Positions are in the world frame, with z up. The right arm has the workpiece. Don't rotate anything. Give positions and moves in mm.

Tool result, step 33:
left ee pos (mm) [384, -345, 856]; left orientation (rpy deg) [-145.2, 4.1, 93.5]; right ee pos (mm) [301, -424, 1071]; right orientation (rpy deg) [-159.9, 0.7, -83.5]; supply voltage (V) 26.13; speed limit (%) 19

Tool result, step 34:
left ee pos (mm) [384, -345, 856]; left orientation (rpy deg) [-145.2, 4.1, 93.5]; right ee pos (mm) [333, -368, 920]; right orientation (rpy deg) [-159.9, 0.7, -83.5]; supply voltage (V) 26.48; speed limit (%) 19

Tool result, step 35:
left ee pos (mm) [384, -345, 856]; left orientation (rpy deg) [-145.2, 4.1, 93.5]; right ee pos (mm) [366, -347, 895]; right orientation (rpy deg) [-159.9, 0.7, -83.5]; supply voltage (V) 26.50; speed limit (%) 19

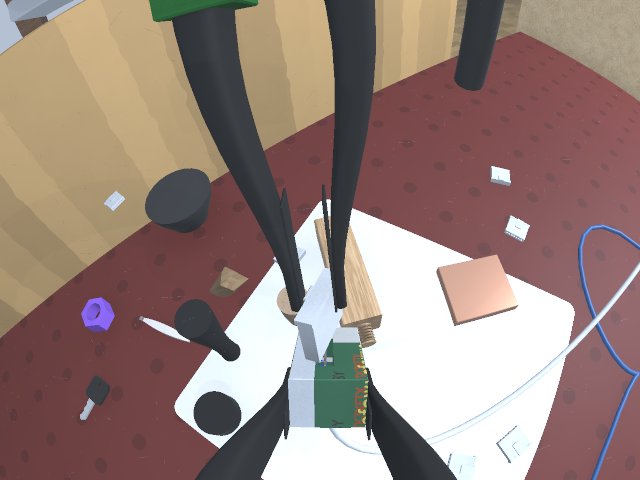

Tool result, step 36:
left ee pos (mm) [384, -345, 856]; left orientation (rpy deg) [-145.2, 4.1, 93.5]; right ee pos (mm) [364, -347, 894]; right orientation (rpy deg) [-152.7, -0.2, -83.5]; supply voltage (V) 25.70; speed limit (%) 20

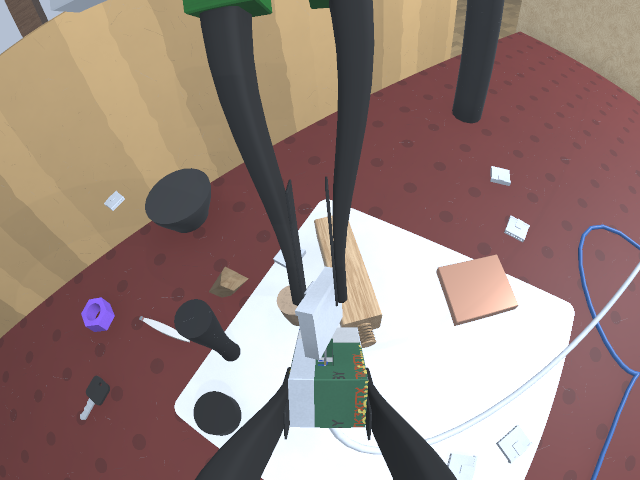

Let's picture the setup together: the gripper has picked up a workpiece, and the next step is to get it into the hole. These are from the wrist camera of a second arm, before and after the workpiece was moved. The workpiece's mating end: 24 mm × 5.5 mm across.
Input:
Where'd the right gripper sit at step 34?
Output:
[333, -368, 920]
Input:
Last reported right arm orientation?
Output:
[-152.7, -0.2, -83.5]
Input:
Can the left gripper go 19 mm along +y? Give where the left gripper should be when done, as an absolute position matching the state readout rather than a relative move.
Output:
[384, -326, 856]
